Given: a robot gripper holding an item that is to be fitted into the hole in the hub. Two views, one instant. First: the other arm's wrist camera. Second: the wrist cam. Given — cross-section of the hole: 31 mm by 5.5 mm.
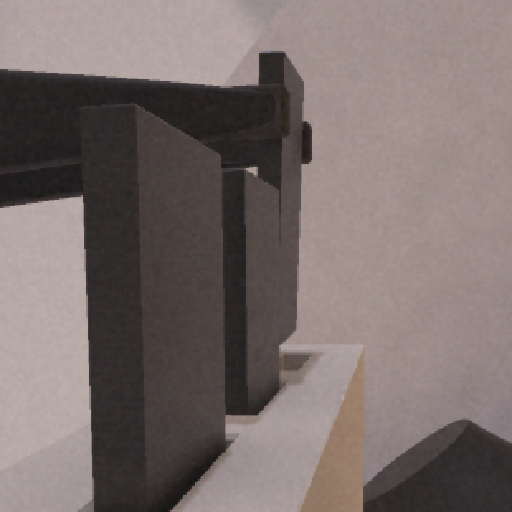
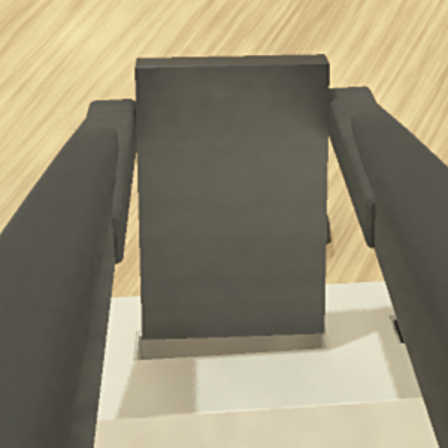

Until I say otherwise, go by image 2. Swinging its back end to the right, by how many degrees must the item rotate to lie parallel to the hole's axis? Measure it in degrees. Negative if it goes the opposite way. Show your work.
Tip at (233, 329)
30 mm back along its center line: (232, 158)
If it were straight, that would be at (226, 162)
The difference has a component of 6.1 px to the right
At about 6.43 px/mm, that's 6.1 / 6.43 = 0.9 mm
Its back end leans asin(0.9 / 30) = 2° that way, so its tip points to the left
Final answer: -2
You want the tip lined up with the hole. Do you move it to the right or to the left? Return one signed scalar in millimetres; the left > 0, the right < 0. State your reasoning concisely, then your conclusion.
Tip at (233, 329), hole at (231, 339)
Gap along the axis ≈ 3.7 mm
Pushed straight in, it lands at (233, 349)
Its miss has a component of 2.2 px to the right
Scale that way ≈ 6.06 px/mm
Offset = 2.2 / 6.06 = 0.4 mm
Final answer: 0.4
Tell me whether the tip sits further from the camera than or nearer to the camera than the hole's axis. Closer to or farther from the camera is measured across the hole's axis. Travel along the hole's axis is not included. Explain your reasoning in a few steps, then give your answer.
Image 2: tip at (233, 329), hole at (231, 339)
Image 1: tip at (276, 339), hole at (289, 359)
Let g be the gap along the axis, d the offset away from image 2's camera, and s the offset to the right in image 2
s ≈ 0.4 mm
In image 2 it looks 1.4 mm out along the axis: 0.76 g + 0.65 d = 1.4
In image 1 it looks -2.2 mm across the axis (right is positive): 0.99 d - 0.14 s = -2.2
Solving: g = 3.7 mm, d = -2.2 mm
Final answer: Nearer
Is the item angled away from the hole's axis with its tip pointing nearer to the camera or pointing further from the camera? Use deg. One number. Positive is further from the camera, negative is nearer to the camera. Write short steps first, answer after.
Tip at (233, 329)
30 mm back along its center line: (232, 158)
If it were straight, that would be at (226, 162)
The difference has a component of 3.7 px further from the camera
At about 3.34 px/mm, that's 3.7 / 3.34 = 1.1 mm
Its back end leans asin(1.1 / 30) = 2° that way, so its tip points nearer to the camera
Final answer: -2
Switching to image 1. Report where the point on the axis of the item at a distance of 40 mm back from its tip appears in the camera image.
(282, 105)
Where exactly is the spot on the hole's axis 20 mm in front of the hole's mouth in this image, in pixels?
(288, 246)
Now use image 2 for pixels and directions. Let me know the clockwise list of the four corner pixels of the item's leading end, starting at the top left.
(143, 324), (320, 318), (324, 334), (141, 341)
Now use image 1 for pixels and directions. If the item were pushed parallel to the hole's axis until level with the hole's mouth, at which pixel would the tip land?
(276, 359)
